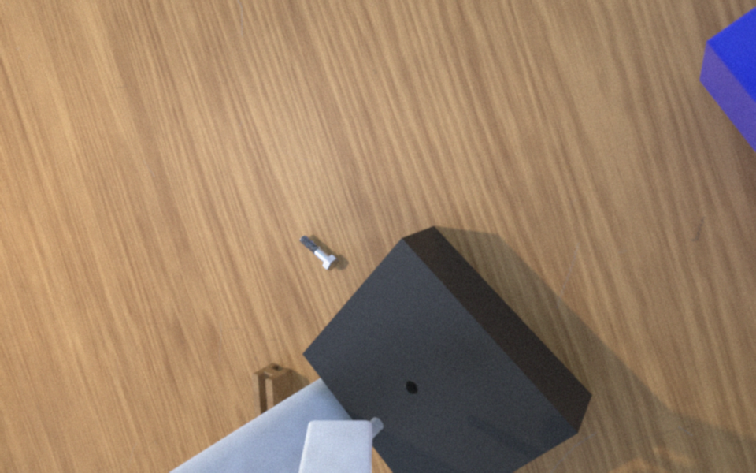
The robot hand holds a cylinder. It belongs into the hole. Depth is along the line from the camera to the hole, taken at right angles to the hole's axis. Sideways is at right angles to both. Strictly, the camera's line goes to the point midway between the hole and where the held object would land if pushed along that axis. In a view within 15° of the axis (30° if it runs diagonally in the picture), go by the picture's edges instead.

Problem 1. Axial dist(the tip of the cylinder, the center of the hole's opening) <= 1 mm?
no
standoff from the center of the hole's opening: 21.5 mm

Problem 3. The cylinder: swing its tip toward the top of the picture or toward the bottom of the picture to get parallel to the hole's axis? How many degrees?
down, 1°
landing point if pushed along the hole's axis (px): (410, 392)

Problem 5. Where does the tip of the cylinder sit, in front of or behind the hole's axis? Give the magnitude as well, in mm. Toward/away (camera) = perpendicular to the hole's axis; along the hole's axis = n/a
behind, 1.3 mm

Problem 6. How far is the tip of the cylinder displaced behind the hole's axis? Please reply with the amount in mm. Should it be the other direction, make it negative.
1.3
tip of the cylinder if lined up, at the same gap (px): (378, 418)
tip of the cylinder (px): (378, 422)
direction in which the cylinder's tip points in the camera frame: [0.57, -0.25, 0.78]
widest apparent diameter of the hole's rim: 14 px
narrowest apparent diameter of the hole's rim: 11 px

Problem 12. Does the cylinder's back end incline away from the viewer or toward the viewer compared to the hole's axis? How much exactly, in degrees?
Hard to tell from this view: probably between 15° toward and 15° away. I'd look again from closer, or from another side.
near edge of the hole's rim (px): (415, 384)
